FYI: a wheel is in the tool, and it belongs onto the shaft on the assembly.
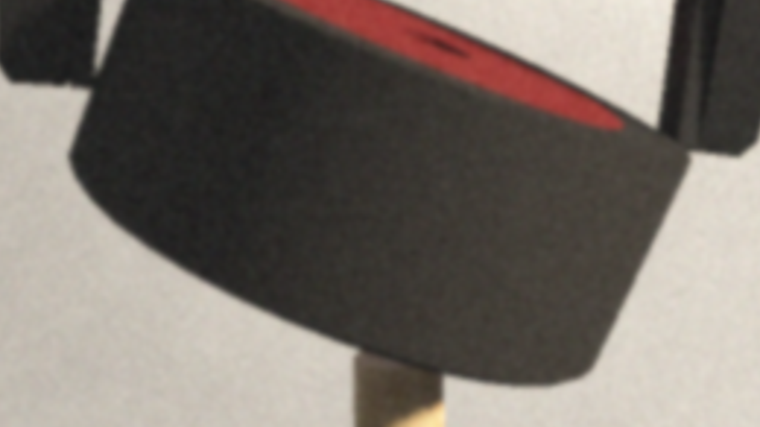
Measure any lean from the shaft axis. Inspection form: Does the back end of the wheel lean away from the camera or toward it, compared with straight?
The back end leans 4.6° toward the camera.
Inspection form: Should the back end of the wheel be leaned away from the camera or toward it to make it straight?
The back end should be leaned 4.6° away from the camera.
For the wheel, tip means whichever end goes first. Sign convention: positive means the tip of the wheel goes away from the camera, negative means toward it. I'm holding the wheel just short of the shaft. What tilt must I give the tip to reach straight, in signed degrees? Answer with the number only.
-4.6
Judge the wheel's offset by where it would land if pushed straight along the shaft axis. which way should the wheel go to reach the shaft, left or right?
right
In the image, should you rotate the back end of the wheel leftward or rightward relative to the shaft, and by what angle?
Leftward, 22.3°
